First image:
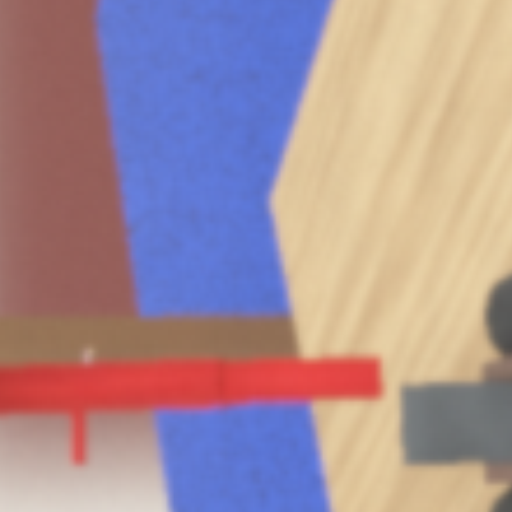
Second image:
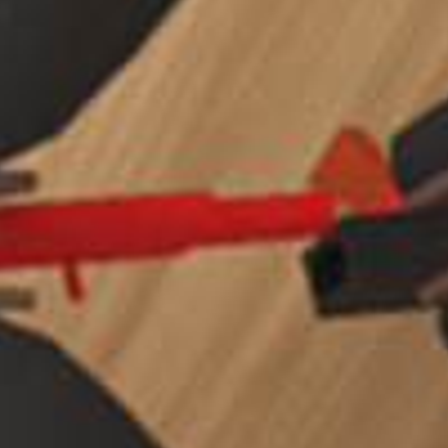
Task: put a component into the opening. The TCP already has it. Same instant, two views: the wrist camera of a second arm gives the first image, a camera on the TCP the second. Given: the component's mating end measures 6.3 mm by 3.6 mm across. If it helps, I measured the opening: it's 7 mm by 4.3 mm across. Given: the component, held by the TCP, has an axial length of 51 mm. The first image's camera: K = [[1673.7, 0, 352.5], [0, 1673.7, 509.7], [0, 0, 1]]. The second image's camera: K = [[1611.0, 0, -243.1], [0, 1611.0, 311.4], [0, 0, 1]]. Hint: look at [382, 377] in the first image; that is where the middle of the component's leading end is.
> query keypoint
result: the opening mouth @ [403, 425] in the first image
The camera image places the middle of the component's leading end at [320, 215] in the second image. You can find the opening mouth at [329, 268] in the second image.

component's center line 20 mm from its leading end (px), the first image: [155, 385]
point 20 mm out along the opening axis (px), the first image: [183, 429]
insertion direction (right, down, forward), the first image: [1.00, -0.02, -0.07]
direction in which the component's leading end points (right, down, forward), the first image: [1.00, -0.03, -0.01]
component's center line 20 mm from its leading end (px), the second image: [128, 228]
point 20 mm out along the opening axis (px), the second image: [136, 285]
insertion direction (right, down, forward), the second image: [0.98, -0.09, 0.15]
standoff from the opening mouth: 1.6 mm
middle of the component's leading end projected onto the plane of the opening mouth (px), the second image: [335, 213]
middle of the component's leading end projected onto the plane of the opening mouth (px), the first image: [400, 376]
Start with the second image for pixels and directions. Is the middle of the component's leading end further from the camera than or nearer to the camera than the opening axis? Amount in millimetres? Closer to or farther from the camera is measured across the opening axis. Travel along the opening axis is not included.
nearer, 2.0 mm
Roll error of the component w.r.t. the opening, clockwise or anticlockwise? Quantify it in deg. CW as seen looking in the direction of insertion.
Unclear from this view: probably between 16 degrees clockwise and 17 degrees anticlockwise. I'd look again from closer, or from another side.
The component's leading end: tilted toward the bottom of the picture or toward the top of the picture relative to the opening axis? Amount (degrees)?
0 degrees
